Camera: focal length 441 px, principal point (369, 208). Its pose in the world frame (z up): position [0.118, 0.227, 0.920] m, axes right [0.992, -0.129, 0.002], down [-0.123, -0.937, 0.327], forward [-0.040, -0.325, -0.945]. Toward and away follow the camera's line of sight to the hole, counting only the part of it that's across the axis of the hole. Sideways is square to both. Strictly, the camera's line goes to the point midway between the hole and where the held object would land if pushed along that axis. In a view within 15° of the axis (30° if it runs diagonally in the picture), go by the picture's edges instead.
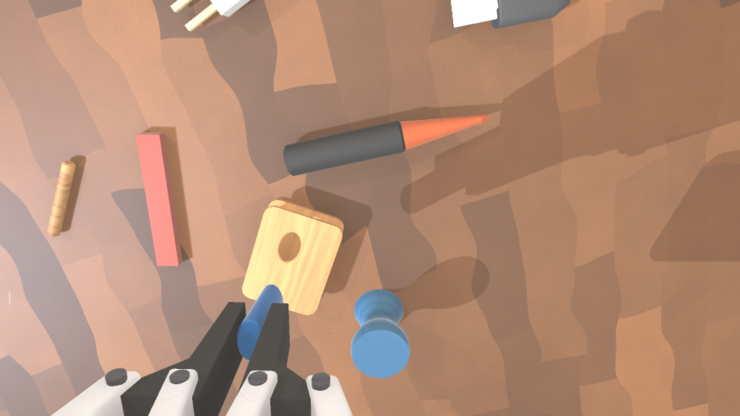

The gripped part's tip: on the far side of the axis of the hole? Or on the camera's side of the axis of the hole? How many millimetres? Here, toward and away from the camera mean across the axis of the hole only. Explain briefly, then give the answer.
Tip at (271, 301), hole at (289, 247)
Gap along the axis ≈ 33.5 mm
Pushed straight in, it lands at (287, 261)
Its miss has a component of 13.5 px away from the camera
Scale that way ≈ 2.07 px/mm
Offset = 13.5 / 2.07 = 6.5 mm
Answer: 6.5 mm to the far side

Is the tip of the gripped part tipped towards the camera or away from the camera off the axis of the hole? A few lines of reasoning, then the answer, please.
Tip at (271, 301)
20 mm back along its center line: (257, 327)
If it were straight, that would be at (259, 334)
The difference has a component of 5.1 px towards the camera
At about 2.62 px/mm, that's 5.1 / 2.62 = 1.9 mm
Its back end leans asin(1.9 / 20) = 5° that way, so its tip points away from the camera
Answer: away

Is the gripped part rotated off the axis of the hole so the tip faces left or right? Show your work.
Tip at (271, 301)
20 mm back along its center line: (257, 327)
If it were straight, that would be at (259, 334)
The difference has a component of 3.9 px left
At about 3.12 px/mm, that's 3.9 / 3.12 = 1.2 mm
Its back end leans asin(1.2 / 20) = 3° that way, so its tip points right
Answer: right

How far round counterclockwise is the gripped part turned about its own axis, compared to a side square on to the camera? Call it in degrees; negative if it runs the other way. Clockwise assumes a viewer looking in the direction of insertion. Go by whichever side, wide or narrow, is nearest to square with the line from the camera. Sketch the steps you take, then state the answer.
Across its tip, its midline runs from (262, 301) to (281, 301)
Square to the camera, that would run from (263, 297) to (280, 306)
So it's rolled about 28° counterclockwise
Answer: 28

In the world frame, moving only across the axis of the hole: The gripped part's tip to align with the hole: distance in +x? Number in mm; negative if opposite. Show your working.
Move right ≈ -1.4 mm, along [0.86, -0.51, 0.00]
Move away from the camera ≈ -6.5 mm, along [-0.51, -0.86, 0.00]
x: -1.4 × 0.86 + -6.5 × -0.51 = 2.1 mm
Answer: 2.1

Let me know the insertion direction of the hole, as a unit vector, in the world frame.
[0.00, 0.00, -1.00]

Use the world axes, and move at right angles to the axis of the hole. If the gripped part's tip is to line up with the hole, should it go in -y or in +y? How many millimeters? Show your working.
Move right ≈ -1.4 mm, along [0.86, -0.51, 0.00]
Move away from the camera ≈ -6.5 mm, along [-0.51, -0.86, 0.00]
y: -1.4 × -0.51 + -6.5 × -0.86 = 6.3 mm
Answer: 6.3 mm +y

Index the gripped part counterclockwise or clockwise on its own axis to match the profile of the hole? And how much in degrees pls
18 deg clockwise

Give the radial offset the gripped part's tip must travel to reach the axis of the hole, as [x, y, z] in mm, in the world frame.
[2.1, 6.3, 0.0]

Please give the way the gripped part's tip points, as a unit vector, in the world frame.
[0.00, -0.12, -0.99]
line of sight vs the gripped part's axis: 28 deg
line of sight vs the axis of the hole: 26 deg
